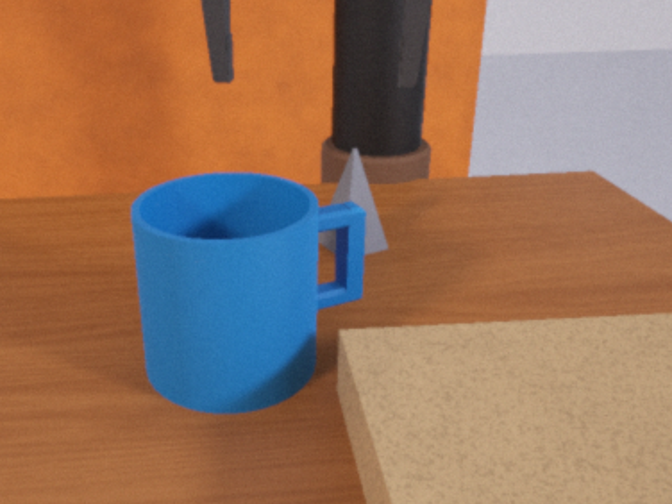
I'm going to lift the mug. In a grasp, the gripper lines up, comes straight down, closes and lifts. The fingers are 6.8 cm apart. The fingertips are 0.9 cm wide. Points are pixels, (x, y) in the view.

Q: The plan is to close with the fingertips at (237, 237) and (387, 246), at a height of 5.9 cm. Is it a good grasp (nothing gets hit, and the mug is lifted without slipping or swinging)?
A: Yes.
